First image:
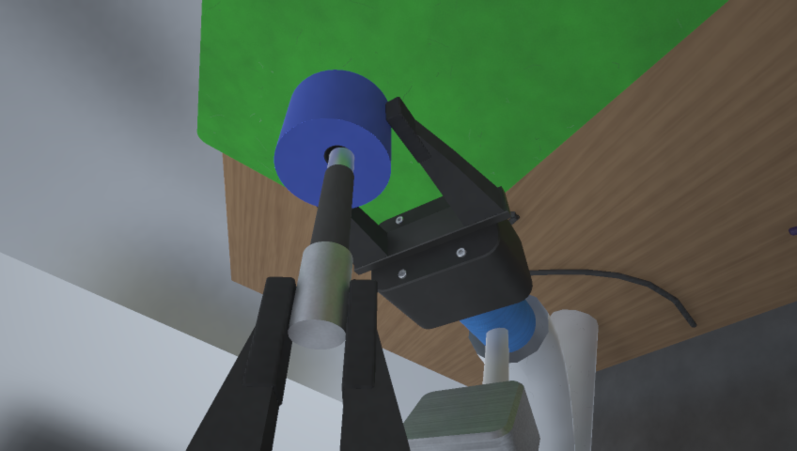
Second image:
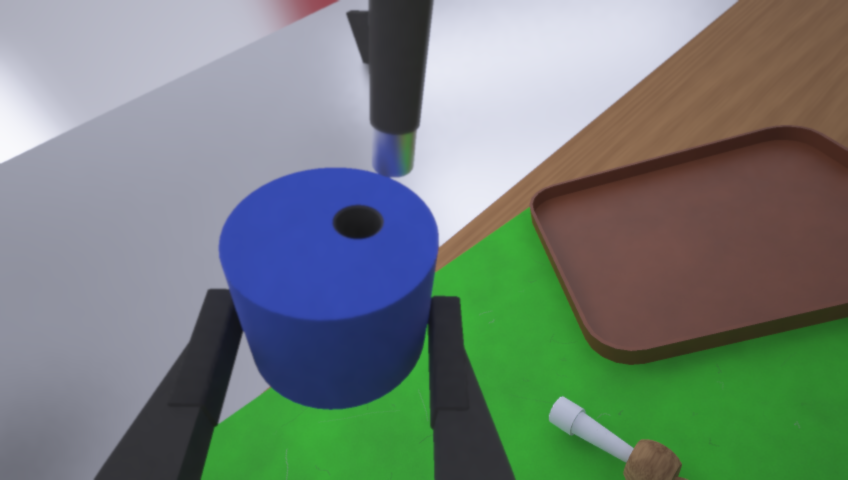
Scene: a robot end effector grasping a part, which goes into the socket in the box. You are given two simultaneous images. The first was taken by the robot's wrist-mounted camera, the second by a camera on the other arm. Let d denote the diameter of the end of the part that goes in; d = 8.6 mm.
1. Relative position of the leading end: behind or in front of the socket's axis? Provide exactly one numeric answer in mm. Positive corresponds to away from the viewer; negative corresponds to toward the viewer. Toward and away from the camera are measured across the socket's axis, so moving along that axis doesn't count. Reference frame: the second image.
5.3

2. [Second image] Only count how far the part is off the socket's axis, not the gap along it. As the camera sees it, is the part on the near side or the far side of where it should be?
the far side

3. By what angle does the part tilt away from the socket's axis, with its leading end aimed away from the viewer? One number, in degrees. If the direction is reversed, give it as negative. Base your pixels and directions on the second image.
-1

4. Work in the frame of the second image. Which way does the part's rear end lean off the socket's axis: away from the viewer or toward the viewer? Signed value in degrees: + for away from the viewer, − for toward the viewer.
1
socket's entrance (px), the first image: [338, 157]
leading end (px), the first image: [342, 157]
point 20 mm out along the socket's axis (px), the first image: [333, 193]
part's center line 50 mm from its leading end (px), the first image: [325, 272]
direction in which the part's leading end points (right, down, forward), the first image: [-0.01, -0.71, 0.70]
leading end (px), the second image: [392, 165]
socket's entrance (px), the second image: [358, 221]
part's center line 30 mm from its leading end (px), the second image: [400, 11]
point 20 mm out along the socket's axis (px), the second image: [356, 140]
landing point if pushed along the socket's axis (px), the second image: [391, 205]
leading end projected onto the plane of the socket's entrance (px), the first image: [344, 138]

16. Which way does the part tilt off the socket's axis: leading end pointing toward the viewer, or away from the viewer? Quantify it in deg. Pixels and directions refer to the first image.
away, 1 degree
